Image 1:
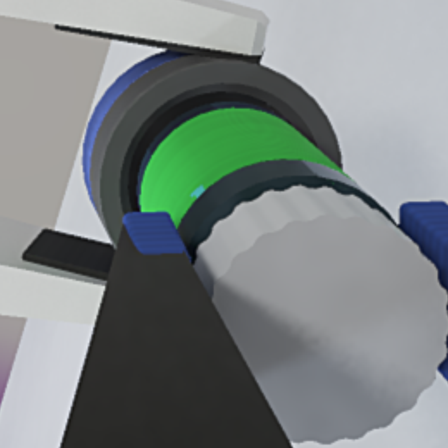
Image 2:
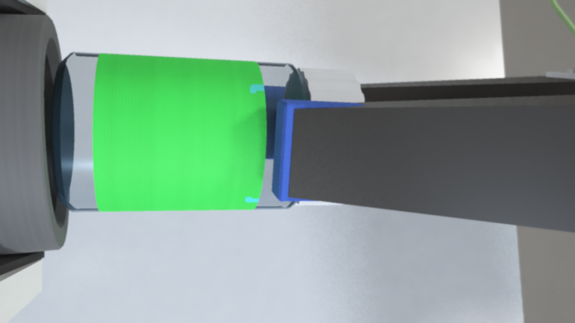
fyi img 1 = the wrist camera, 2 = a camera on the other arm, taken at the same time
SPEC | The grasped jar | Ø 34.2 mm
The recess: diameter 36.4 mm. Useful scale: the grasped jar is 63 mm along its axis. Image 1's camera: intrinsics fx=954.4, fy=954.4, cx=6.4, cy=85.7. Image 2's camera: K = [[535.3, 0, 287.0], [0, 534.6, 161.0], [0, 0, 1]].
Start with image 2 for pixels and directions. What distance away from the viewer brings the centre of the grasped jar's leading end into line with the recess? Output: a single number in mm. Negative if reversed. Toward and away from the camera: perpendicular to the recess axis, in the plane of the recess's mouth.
0.0

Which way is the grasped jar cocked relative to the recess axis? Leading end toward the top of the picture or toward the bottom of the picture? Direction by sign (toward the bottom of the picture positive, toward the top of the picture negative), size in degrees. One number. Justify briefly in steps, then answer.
Leading end at (64, 132)
30 mm back along its center line: (205, 135)
If it were straight, that would be at (204, 128)
The difference has a component of 6.1 px toward the bottom of the picture
At about 4.37 px/mm, that's 6.1 / 4.37 = 1.4 mm
Its tail end leans asin(1.4 / 30) = 3° that way, so its leading end points toward the top of the picture
Answer: -3

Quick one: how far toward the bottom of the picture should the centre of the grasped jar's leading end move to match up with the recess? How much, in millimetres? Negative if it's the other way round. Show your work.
Leading end at (64, 132), recess at (58, 133)
Gap along the axis ≈ 1.2 mm
Pushed straight in, it lands at (57, 132)
Its miss has a component of 1.5 px toward the top of the picture
Scale that way ≈ 4.69 px/mm
Offset = 1.5 / 4.69 = 0.3 mm
Answer: 0.3

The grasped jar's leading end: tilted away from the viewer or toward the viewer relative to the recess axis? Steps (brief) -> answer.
Leading end at (64, 132)
30 mm back along its center line: (205, 135)
If it were straight, that would be at (204, 128)
The difference has a component of 1.1 px toward the viewer
At about 0.64 px/mm, that's 1.1 / 0.64 = 1.7 mm
Its tail end leans asin(1.7 / 30) = 3° that way, so its leading end points away from the viewer
Answer: Away
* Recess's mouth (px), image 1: (221, 184)
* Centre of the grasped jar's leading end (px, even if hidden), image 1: (223, 184)
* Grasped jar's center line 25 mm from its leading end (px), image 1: (254, 229)
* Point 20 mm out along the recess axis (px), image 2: (154, 131)
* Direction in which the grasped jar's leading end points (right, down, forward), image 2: [-0.97, -0.01, -0.24]
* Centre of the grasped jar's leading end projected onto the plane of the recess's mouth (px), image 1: (221, 182)
